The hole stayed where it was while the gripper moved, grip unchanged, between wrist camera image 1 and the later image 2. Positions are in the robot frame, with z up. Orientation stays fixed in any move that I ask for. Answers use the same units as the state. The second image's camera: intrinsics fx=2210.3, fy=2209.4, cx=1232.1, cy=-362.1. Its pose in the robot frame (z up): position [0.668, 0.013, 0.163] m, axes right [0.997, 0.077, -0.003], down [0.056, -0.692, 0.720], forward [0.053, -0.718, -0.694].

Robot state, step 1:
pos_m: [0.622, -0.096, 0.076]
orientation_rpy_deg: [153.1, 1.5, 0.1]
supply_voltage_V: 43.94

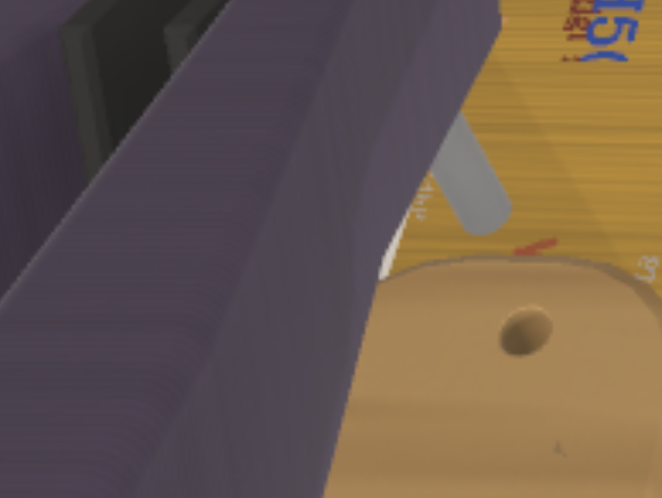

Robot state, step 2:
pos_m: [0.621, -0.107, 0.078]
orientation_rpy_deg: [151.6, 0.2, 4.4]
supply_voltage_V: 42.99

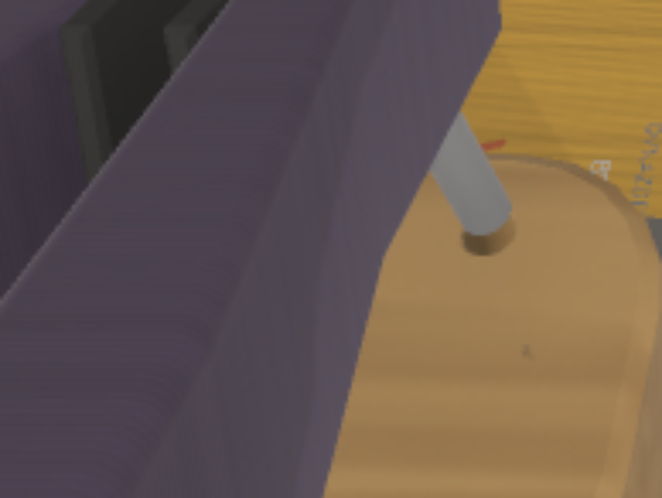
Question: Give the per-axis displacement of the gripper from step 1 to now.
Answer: [-0.001, -0.011, 0.002]
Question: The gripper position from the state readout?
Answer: [0.621, -0.107, 0.078]
